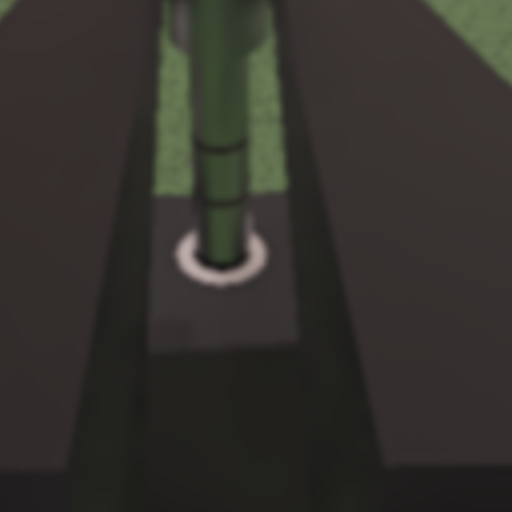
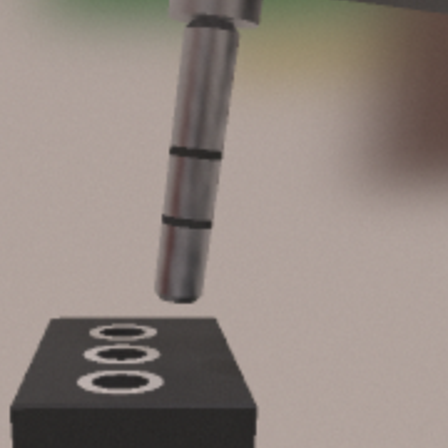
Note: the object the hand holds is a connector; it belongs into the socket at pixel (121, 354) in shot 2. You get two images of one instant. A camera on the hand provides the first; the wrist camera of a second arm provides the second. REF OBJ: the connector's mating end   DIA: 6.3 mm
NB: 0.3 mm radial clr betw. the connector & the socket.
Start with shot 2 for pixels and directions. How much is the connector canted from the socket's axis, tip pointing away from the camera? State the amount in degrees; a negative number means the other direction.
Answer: 0
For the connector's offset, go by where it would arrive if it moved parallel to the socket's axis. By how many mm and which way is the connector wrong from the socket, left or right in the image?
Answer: 7.2 mm right
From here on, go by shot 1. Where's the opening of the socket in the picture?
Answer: x=221, y=253
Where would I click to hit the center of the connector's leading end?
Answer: x=222, y=247
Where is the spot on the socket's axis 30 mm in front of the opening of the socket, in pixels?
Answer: x=218, y=35
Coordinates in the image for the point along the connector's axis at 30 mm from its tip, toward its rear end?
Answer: x=218, y=29
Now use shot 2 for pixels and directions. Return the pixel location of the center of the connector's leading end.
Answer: x=177, y=300
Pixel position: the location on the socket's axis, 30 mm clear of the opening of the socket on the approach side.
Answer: x=119, y=93
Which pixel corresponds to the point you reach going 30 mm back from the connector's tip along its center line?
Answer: x=213, y=21
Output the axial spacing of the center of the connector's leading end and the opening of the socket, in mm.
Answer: 7.0 mm
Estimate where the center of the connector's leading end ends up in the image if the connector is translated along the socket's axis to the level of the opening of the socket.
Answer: x=175, y=354
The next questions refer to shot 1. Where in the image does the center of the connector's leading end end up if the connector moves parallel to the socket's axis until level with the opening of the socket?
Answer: x=223, y=296
